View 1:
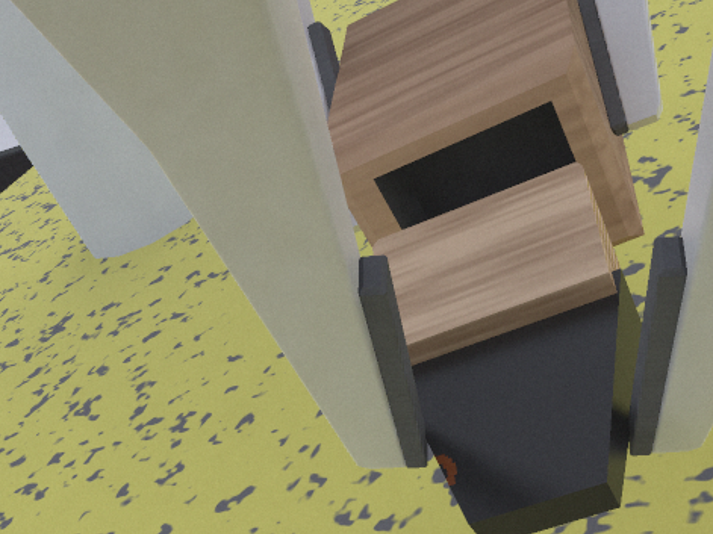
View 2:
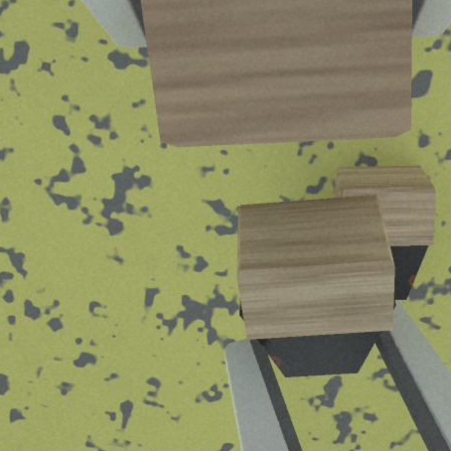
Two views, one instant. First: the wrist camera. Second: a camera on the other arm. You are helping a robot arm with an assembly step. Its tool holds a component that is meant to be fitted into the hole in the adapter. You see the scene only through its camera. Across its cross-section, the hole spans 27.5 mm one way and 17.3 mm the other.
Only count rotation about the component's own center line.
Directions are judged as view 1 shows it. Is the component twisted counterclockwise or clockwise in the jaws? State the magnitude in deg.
18° counterclockwise
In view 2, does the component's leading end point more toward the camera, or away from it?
toward
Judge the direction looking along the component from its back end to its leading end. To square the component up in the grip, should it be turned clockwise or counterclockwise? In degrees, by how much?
18° clockwise
